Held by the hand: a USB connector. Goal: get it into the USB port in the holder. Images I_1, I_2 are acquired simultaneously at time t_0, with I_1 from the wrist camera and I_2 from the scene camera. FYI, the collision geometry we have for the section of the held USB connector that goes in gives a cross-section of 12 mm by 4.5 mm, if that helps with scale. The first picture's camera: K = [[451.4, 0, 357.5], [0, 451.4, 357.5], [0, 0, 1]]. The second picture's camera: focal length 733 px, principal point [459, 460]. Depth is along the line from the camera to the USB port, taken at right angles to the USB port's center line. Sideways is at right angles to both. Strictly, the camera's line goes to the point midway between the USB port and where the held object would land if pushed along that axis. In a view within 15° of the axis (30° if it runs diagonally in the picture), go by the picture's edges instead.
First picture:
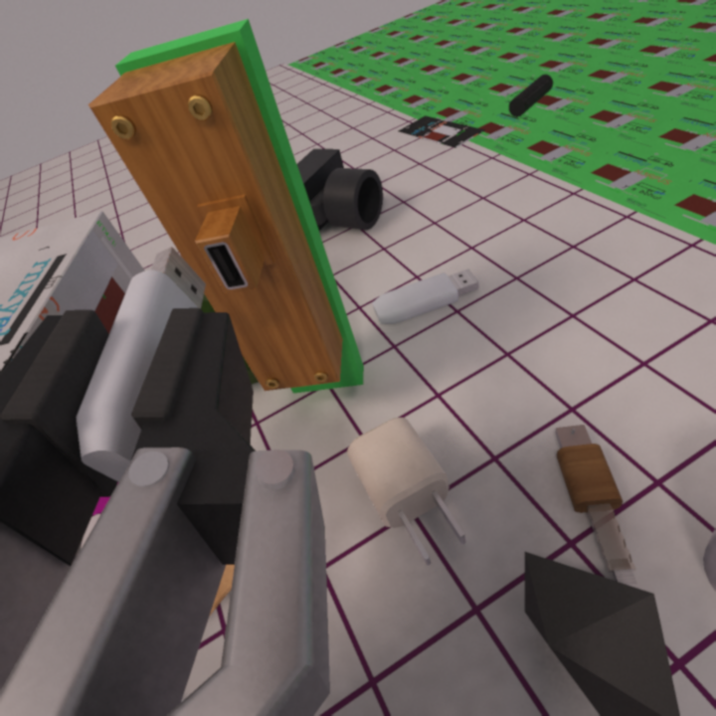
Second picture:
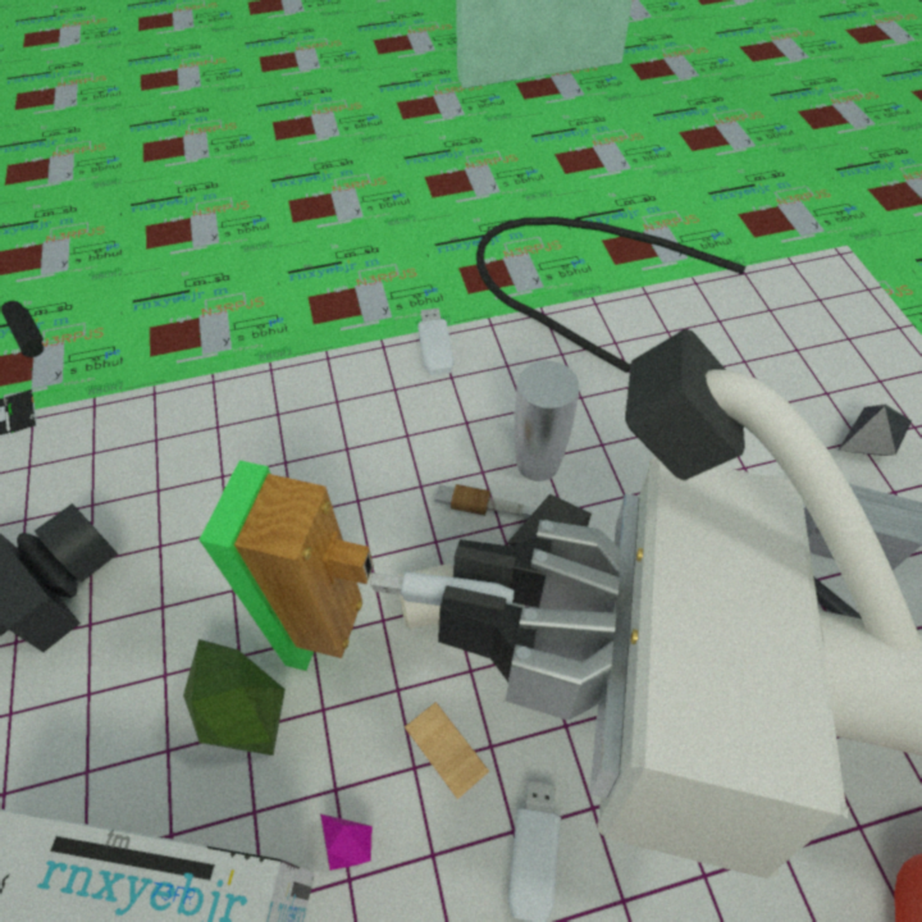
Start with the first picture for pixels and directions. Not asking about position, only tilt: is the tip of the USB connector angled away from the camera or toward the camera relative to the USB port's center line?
away
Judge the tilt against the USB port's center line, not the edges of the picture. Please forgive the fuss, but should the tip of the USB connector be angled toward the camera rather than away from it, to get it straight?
Yes
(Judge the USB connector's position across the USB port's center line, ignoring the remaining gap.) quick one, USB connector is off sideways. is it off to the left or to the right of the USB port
to the left
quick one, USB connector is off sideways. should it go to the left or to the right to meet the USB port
to the right
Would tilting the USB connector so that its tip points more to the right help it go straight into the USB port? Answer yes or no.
yes
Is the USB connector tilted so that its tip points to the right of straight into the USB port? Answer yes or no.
no
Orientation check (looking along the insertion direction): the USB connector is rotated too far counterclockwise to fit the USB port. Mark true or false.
True
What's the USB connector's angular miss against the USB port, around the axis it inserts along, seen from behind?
11 degrees counterclockwise
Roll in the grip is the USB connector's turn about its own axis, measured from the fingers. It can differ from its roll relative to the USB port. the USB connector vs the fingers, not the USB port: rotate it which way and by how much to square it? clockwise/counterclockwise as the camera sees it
clockwise, 23°
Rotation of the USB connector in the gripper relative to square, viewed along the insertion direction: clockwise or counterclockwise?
Counterclockwise
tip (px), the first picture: [182, 269]
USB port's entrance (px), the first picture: [226, 266]
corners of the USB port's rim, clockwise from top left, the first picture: [206, 247], [224, 244], [245, 284], [228, 287]
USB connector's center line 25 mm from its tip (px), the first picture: [160, 346]
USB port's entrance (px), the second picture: [368, 565]
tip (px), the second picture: [372, 582]
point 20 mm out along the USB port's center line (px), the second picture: [418, 577]
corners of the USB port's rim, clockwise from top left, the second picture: [368, 553], [372, 567], [368, 578], [364, 564]
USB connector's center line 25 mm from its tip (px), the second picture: [439, 591]
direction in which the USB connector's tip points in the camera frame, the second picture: [-0.99, -0.12, 0.08]
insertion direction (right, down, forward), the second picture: [-0.97, -0.20, 0.15]
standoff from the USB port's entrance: 5.0 mm
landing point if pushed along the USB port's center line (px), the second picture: [360, 579]
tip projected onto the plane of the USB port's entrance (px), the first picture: [188, 256]
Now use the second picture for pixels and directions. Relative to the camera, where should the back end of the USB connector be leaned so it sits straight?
Toward the camera
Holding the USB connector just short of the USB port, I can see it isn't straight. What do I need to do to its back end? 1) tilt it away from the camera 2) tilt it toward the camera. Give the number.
2
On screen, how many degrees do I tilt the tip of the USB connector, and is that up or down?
5°, up
